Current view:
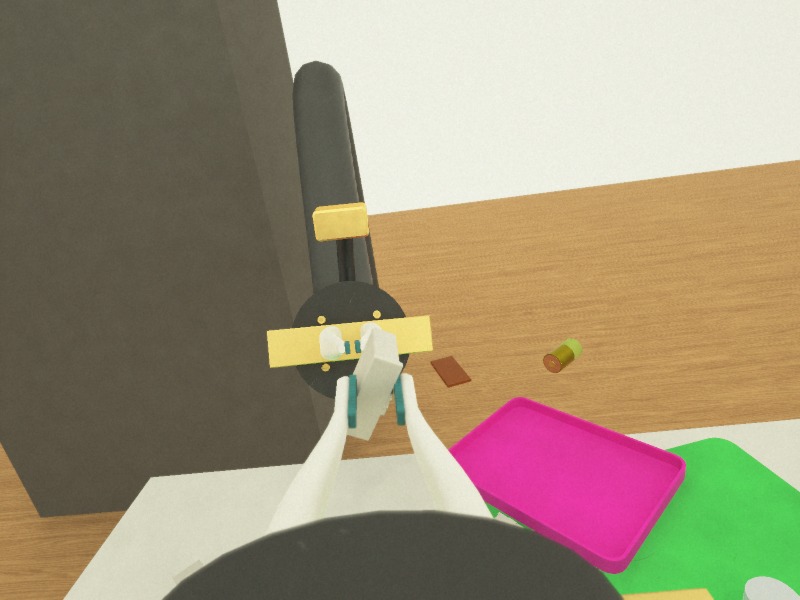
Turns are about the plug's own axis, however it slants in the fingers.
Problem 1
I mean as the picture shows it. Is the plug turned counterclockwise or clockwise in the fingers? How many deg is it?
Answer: 23° clockwise

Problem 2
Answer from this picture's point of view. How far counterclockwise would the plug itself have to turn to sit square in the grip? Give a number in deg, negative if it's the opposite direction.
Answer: 23

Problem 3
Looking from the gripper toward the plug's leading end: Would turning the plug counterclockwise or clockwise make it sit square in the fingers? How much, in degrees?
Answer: 23° counterclockwise
